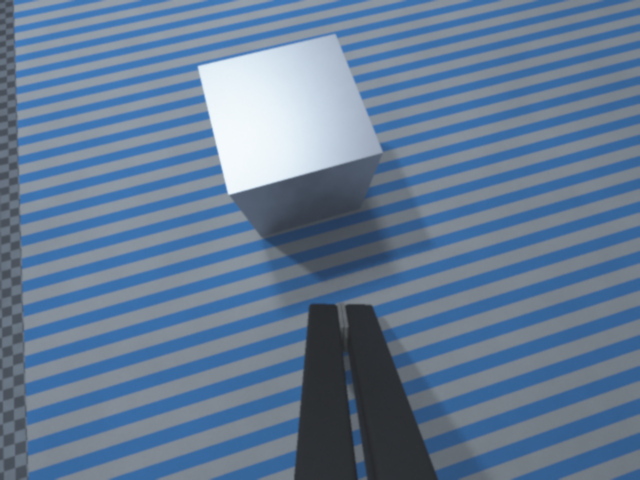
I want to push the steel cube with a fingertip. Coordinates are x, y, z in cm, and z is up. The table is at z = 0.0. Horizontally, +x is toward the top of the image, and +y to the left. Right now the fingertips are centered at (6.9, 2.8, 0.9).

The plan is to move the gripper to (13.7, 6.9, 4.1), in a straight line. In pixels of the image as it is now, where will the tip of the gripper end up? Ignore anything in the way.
(242, 144)

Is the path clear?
No
